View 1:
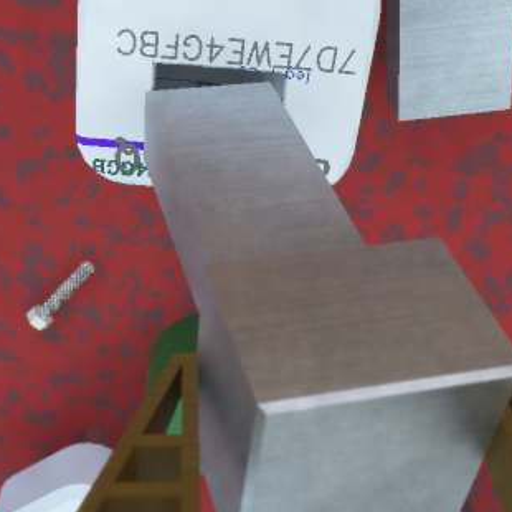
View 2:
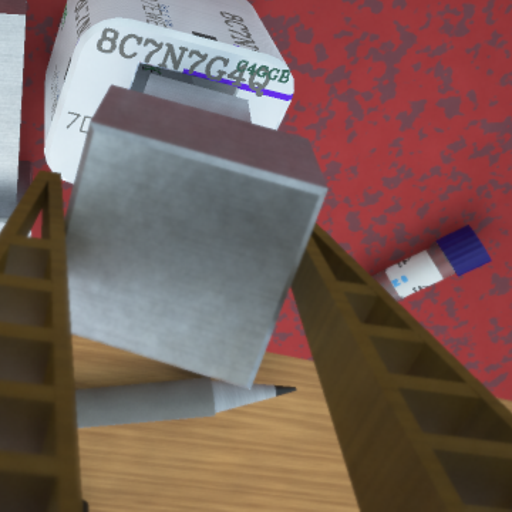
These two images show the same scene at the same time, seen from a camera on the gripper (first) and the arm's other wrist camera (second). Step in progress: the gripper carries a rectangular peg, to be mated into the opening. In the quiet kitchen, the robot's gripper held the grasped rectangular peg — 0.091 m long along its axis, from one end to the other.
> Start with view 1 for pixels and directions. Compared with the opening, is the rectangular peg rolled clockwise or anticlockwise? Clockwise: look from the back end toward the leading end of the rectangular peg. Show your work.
Across its leading end, its midline runs from (144, 126) to (265, 116)
Matched to the opening, that would run from (144, 123) to (265, 119)
So it's rolled about 3° anticlockwise
Answer: Anticlockwise
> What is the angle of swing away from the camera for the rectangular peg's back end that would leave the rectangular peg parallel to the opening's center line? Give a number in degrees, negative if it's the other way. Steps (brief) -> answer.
Leading end at (205, 121)
50 mm back along its center line: (280, 281)
If it were straight, that would be at (211, 233)
The difference has a component of 59.6 px further from the camera
At about 5.43 px/mm, that's 59.6 / 5.43 = 11.0 mm
Its back end leans asin(11.0 / 50) = 13° that way, so its leading end points nearer to the camera
Answer: -13
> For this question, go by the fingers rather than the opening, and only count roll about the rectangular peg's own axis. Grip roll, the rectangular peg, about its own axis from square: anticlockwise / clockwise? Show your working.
Across its leading end, its midline runs from (144, 126) to (265, 116)
Square in the fingers, that would run from (144, 129) to (266, 113)
So it's rolled about 3° clockwise
Answer: Clockwise
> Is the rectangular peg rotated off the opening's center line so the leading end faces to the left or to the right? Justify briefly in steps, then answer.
Leading end at (205, 121)
50 mm back along its center line: (280, 281)
If it were straight, that would be at (211, 233)
The difference has a component of 67.8 px to the right
At about 6.18 px/mm, that's 67.8 / 6.18 = 11.0 mm
Its back end leans asin(11.0 / 50) = 13° that way, so its leading end points to the left
Answer: Left
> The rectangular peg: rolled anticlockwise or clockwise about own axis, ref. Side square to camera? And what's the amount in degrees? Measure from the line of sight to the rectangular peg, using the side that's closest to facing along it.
Clockwise, 25°
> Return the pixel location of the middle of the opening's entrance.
(216, 109)
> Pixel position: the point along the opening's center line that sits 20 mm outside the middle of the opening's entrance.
(219, 145)
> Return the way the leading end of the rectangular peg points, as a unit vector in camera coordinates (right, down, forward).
[-0.23, -0.69, 0.69]
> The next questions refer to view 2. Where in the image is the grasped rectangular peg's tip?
(190, 115)
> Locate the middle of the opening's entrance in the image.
(177, 104)
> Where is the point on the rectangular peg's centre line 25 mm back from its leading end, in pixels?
(186, 142)
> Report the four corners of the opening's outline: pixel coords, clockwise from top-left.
(140, 63), (237, 87), (213, 142), (119, 119)
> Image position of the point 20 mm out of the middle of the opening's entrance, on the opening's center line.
(189, 142)
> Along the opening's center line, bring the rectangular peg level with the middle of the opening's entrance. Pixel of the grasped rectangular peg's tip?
(186, 104)
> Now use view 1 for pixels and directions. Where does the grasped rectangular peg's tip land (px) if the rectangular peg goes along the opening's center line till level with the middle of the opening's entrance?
(205, 111)
